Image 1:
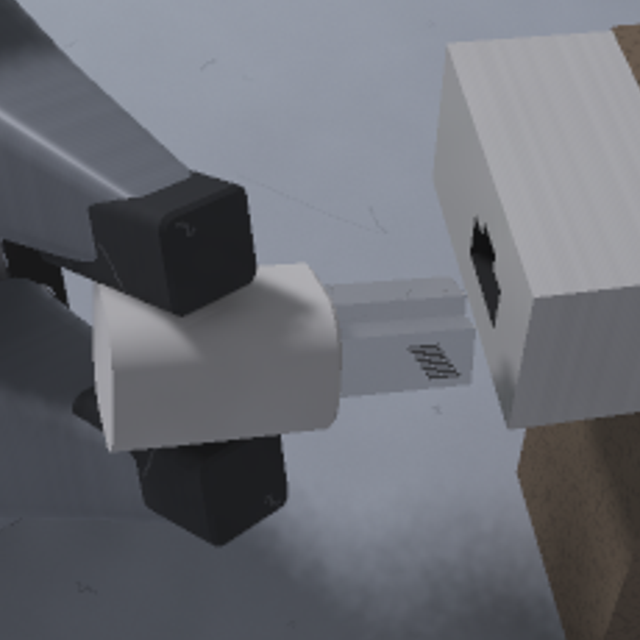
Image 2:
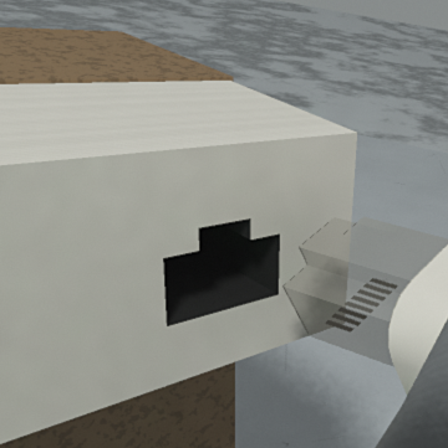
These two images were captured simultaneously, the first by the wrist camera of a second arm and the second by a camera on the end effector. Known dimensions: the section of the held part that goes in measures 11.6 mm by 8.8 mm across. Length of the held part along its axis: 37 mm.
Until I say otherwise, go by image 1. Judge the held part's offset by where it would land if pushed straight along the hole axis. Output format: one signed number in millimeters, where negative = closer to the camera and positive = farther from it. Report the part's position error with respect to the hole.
-5.6

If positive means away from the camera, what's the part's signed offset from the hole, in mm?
-5.6 mm

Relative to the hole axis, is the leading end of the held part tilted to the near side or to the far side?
Far side

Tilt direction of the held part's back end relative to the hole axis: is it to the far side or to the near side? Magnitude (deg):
Near side, 8 deg

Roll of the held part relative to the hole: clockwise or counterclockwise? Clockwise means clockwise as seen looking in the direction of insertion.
Counterclockwise

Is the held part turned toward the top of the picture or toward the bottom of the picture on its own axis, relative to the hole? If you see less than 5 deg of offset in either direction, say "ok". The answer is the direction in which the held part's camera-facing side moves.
Up
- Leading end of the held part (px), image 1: (455, 332)
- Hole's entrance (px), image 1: (484, 271)
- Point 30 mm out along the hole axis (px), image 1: (215, 302)
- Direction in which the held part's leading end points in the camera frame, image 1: [0.93, -0.05, 0.36]
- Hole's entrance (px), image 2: (225, 278)
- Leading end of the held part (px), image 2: (334, 274)
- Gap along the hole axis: 5.3 mm
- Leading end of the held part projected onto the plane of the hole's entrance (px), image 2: (299, 256)
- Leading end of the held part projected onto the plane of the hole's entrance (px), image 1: (503, 326)
